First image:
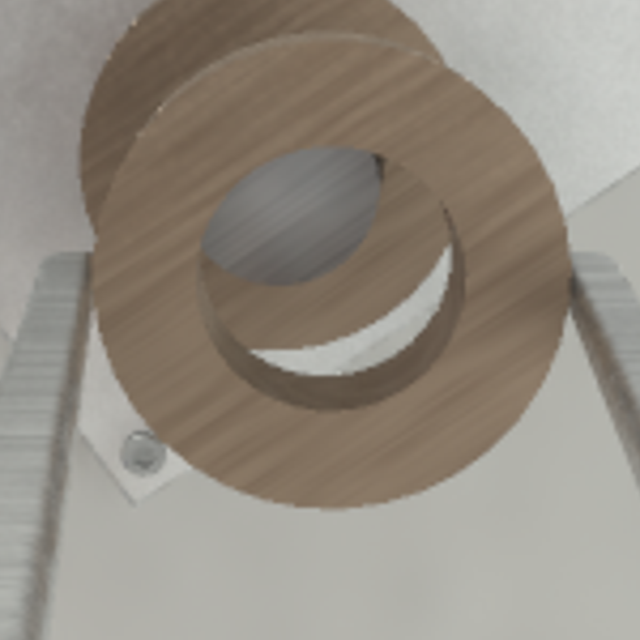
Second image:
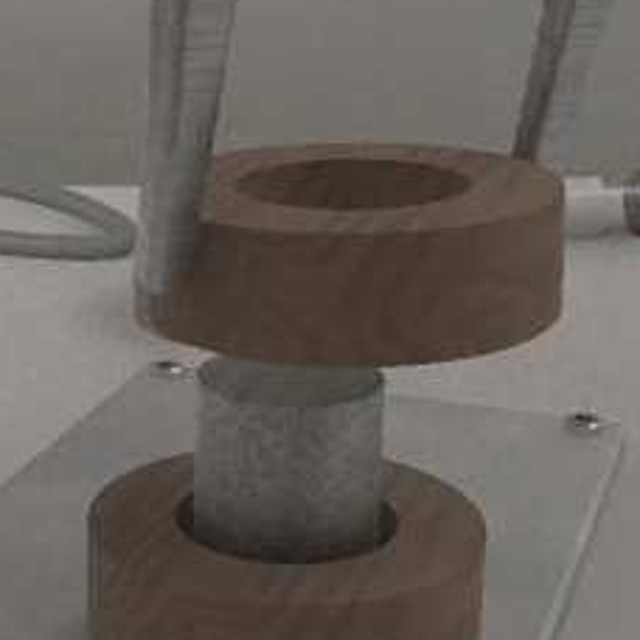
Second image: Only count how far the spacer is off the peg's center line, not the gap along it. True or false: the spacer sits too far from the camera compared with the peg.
False
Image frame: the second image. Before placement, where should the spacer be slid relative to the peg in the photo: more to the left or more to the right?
It should be slid more to the left.
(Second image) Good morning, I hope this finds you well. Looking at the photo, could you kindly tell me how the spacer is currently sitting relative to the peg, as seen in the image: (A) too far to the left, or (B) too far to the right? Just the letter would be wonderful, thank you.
B
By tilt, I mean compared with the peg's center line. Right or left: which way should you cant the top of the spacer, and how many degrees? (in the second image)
Right, 2 degrees
